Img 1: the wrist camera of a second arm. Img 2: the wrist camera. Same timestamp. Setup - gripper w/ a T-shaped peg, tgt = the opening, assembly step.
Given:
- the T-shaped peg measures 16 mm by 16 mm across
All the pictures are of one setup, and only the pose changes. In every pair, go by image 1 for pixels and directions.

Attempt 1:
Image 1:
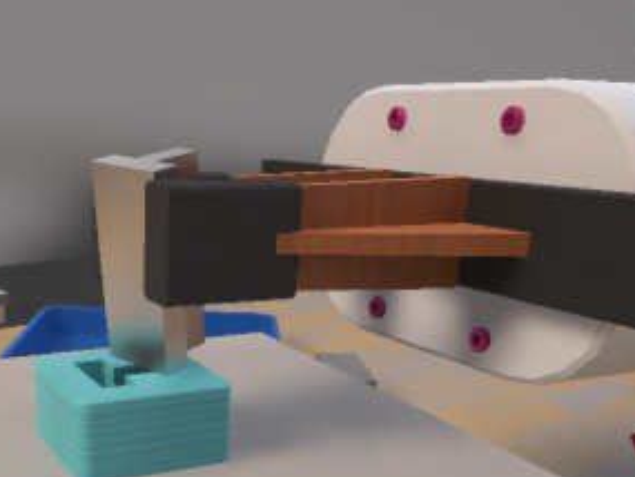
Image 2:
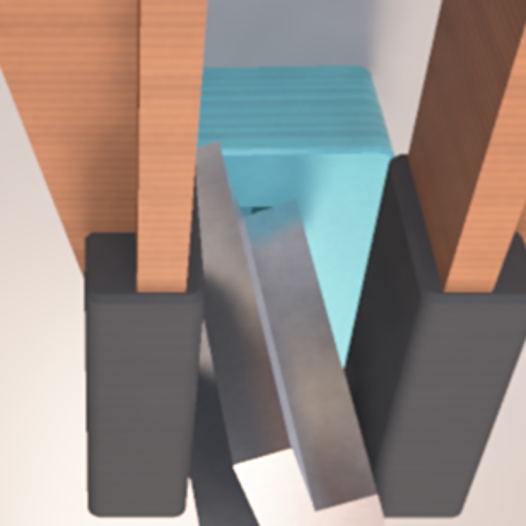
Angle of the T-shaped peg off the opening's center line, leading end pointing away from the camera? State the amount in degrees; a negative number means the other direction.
7.3

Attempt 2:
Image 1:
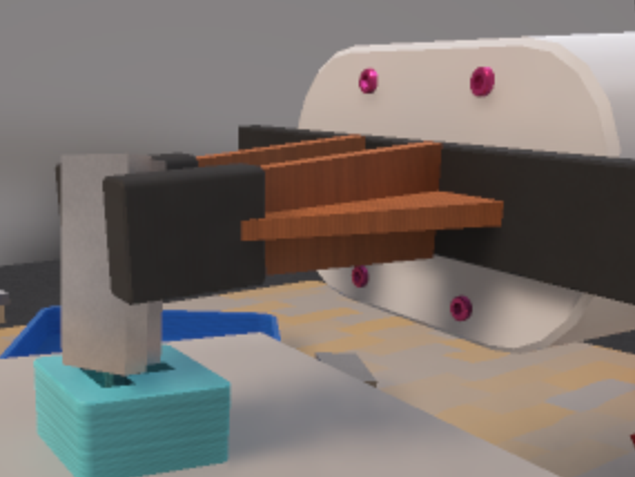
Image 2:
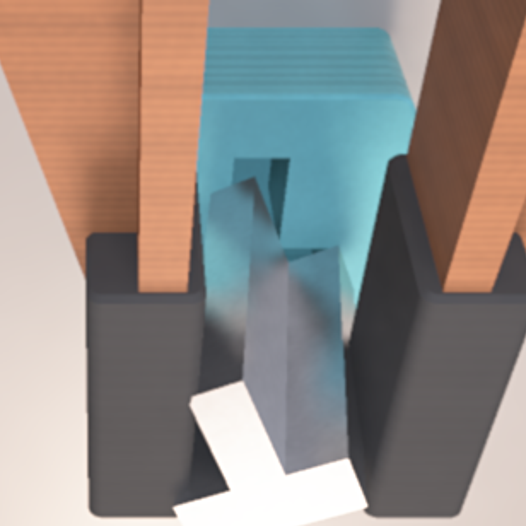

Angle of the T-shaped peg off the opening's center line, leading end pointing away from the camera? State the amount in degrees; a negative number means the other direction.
-7.8

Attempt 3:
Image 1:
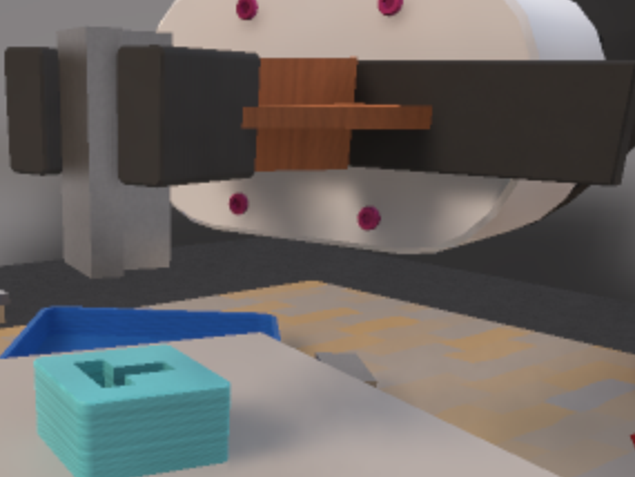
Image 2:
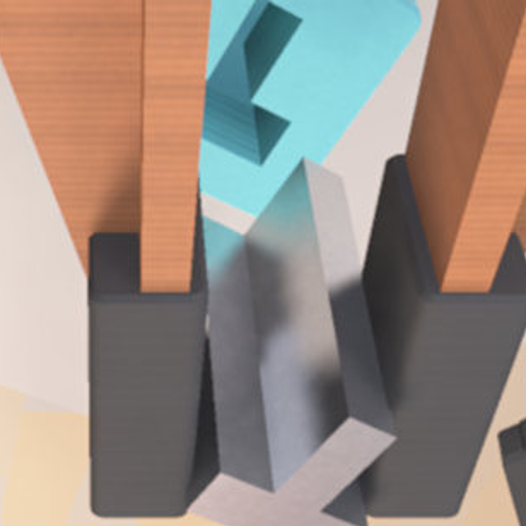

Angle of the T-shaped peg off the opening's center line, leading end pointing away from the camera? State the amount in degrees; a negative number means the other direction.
0.0
